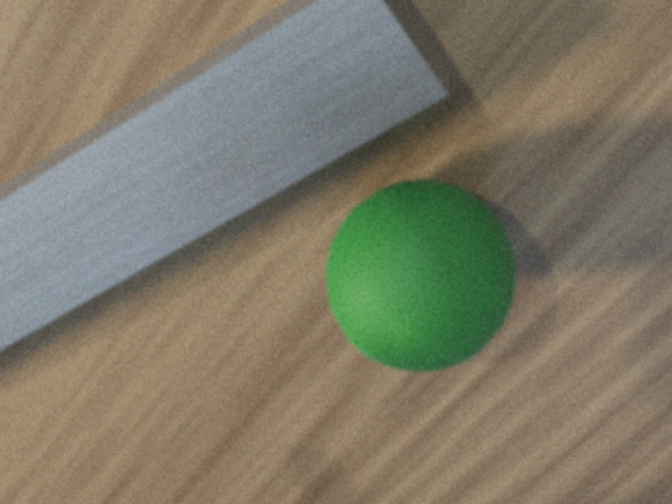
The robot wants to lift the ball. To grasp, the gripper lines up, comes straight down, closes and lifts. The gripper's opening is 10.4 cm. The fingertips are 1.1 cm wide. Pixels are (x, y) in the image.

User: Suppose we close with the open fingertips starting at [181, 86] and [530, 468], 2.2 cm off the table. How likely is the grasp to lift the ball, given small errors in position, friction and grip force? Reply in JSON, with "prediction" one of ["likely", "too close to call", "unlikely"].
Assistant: {"prediction": "too close to call"}
